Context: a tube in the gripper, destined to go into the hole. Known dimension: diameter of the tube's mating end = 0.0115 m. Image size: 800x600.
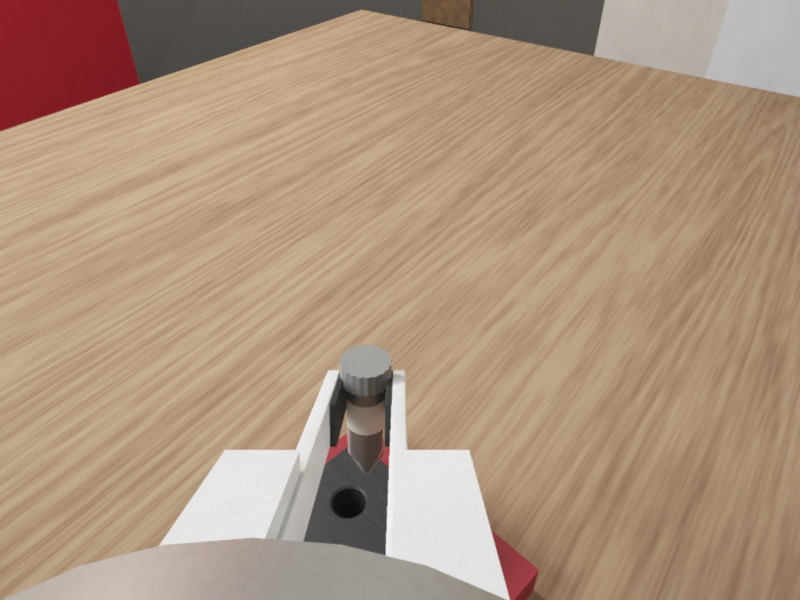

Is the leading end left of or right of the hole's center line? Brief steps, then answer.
Leading end at (366, 470), hole at (349, 501)
Gap along the axis ≈ 33.1 mm
Pushed straight in, it lands at (370, 526)
Its miss has a component of 19.3 px right
Scale that way ≈ 2.8 px/mm
Offset = 19.3 / 2.8 = 6.9 mm
So: right

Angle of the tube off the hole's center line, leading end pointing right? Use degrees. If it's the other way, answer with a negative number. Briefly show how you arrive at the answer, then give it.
Leading end at (366, 470)
30 mm back along its center line: (366, 401)
If it were straight, that would be at (363, 408)
The difference has a component of 3.5 px right
At about 3.48 px/mm, that's 3.5 / 3.48 = 1.0 mm
Its tail end leans asin(1.0 / 30) = 2° that way, so its leading end points left
So: -2

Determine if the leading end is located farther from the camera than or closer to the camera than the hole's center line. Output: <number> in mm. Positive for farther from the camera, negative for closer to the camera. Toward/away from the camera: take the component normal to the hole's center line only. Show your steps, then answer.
Leading end at (366, 470), hole at (349, 501)
Gap along the axis ≈ 33.1 mm
Pushed straight in, it lands at (370, 526)
Its miss has a component of 26.6 px closer to the camera
Scale that way ≈ 2.52 px/mm
Offset = 26.6 / 2.52 = 10.6 mm
So: -10.6

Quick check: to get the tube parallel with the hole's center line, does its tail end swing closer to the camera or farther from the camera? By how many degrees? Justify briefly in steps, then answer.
If it were straight, the tube would be seen about 35° from end-on
It's seen about 40° from end-on
Its tail end leans 40 - 35 = 5° farther from the camera, so its leading end points closer to the camera
So: closer, 5°

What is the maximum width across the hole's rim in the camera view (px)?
34 px

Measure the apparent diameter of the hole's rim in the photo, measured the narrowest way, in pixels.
29 px

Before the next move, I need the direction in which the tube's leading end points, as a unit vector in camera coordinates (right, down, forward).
[-0.02, 0.82, 0.57]

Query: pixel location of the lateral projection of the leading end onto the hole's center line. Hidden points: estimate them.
(343, 445)
